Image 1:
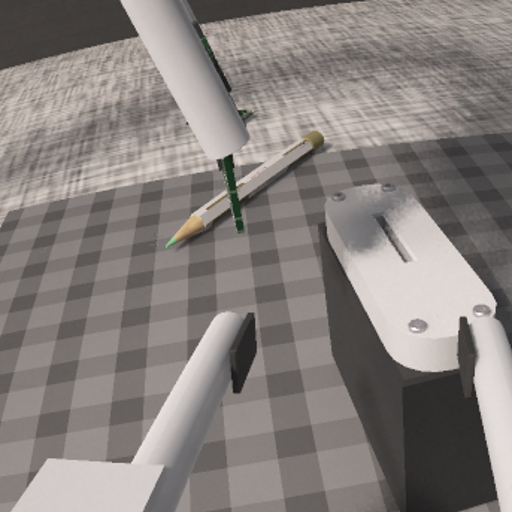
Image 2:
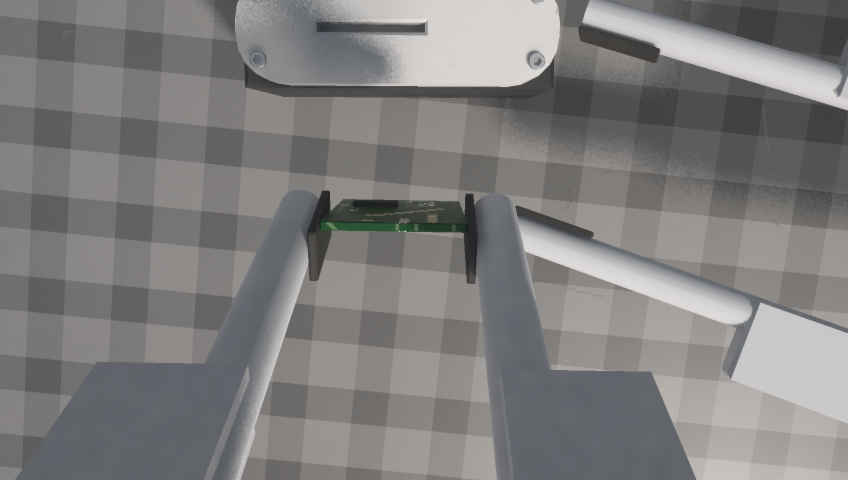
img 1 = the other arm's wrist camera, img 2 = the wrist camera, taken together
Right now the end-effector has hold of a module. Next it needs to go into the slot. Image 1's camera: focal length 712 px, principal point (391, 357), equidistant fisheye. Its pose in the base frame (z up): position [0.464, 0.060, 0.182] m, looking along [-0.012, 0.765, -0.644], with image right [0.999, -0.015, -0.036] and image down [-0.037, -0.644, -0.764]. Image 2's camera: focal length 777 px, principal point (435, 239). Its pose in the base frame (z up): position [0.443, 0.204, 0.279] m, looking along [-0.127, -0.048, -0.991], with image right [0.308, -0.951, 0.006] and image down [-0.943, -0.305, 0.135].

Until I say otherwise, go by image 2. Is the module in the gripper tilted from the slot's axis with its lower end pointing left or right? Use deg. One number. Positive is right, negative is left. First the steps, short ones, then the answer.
Lower end at (401, 203)
30 mm back along its center line: (395, 220)
If it were straight, that would be at (395, 218)
The difference has a component of 0.9 px right
At about 5.46 px/mm, that's 0.9 / 5.46 = 0.2 mm
Its tail end leans asin(0.2 / 30) = 0° that way
Final answer: 0
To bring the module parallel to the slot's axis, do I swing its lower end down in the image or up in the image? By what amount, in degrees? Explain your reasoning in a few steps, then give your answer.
Lower end at (401, 203)
30 mm back along its center line: (395, 220)
If it were straight, that would be at (395, 218)
The difference has a component of 2.5 px down in the image
At about 5.43 px/mm, that's 2.5 / 5.43 = 0.5 mm
Its tail end leans asin(0.5 / 30) = 1° that way, so its lower end points up in the image
Final answer: Down, 1°
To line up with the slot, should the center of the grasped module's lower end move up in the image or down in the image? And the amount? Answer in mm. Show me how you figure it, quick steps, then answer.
Lower end at (401, 203), slot at (370, 26)
Gap along the axis ≈ 21.5 mm
Pushed straight in, it lands at (404, 195)
Its miss has a component of 168.9 px down in the image
Scale that way ≈ 4.13 px/mm
Offset = 168.9 / 4.13 = 40.9 mm
Final answer: Up, 40.9 mm
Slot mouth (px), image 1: (393, 235)
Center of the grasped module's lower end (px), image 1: (234, 208)
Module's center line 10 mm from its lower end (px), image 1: (227, 169)
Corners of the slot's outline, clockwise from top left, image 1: (374, 214), (382, 213), (414, 259), (405, 261)
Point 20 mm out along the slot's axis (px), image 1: (390, 168)
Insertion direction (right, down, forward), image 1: [0.04, 0.76, 0.64]
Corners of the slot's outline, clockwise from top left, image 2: (316, 21), (425, 22), (425, 32), (316, 31)
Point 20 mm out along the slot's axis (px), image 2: (363, 14)
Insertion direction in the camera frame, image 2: [-0.01, -0.14, 0.99]
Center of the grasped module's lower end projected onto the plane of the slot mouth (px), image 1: (247, 284)
